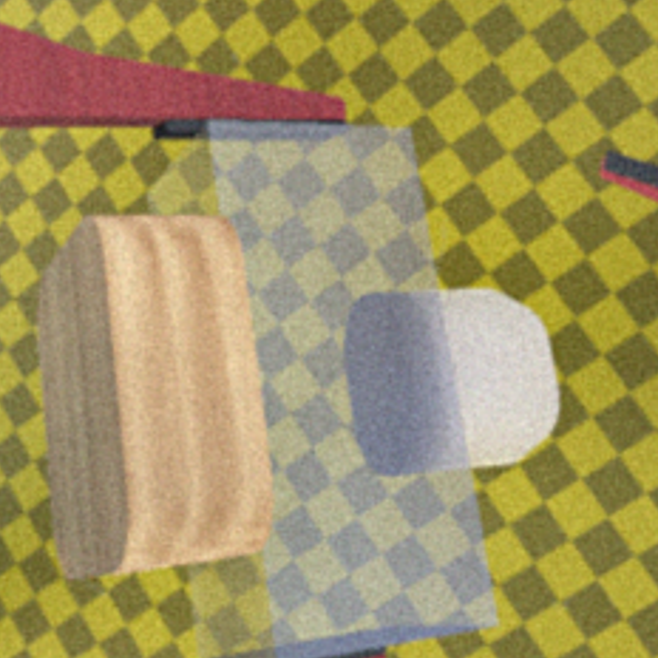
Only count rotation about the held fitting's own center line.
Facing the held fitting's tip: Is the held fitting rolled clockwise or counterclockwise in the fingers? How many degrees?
13° clockwise
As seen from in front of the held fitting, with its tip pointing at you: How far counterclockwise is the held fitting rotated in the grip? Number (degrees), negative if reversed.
-13
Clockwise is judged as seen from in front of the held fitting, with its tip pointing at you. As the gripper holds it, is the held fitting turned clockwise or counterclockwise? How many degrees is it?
13° clockwise
